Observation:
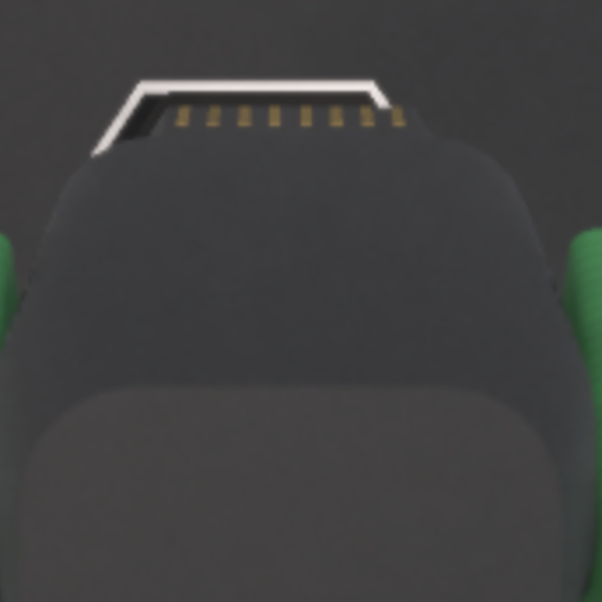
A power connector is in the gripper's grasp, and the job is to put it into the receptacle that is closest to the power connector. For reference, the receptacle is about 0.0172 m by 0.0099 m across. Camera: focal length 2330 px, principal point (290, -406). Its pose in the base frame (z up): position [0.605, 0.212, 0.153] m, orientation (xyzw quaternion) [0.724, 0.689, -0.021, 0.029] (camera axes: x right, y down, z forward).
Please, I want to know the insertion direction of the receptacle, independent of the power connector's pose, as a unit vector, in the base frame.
[0.16, 0.00, -0.99]
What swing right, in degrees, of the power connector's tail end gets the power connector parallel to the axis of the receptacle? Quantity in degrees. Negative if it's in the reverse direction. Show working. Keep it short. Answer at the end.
Tip at (290, 202)
30 mm back along its center line: (290, 438)
If it were straight, that would be at (226, 302)
The difference has a component of 63.1 px right
At about 29.08 px/mm, that's 63.1 / 29.08 = 2.2 mm
Its tail end leans asin(2.2 / 30) = 4° that way, so its tip points left
So: -4
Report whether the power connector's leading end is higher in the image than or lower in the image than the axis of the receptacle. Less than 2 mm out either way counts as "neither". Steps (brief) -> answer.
Tip at (290, 202), receptacle at (256, 187)
Gap along the axis ≈ 12.8 mm
Pushed straight in, it lands at (308, 174)
Its miss has a component of 13.0 px up in the image
Scale that way ≈ 19.54 px/mm
Offset = 13.0 / 19.54 = 0.7 mm
So: neither
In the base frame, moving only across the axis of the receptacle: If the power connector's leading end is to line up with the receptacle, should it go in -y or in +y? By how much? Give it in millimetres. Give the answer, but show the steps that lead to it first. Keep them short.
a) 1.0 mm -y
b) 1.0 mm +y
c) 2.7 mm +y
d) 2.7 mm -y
Move right ≈ -2.7 mm, along [0.04, 1.00, 0.00]
Move down in the image ≈ 0.7 mm, along [0.99, -0.04, 0.16]
y: -2.7 × 1.0 + 0.7 × -0.04 = -2.7 mm
So: d
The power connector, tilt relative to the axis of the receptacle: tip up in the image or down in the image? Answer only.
up
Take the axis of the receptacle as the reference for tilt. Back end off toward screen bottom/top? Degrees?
Toward screen bottom, 9°
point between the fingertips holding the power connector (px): (290, 346)
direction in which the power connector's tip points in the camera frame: [0.00, -0.01, 1.00]
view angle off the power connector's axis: 15°
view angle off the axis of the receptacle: 8°
